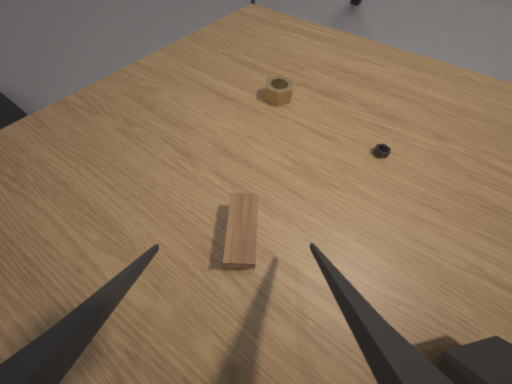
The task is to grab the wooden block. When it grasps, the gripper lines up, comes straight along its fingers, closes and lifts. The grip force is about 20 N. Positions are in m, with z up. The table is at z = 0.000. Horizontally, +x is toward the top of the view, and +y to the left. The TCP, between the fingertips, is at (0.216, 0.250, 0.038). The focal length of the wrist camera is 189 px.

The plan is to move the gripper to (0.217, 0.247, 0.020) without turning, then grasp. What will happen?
It's held firmly, and lifts cleanly.

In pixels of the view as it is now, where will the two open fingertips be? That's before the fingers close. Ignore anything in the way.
(172, 251) and (307, 250)

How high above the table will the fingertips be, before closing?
0.020 m
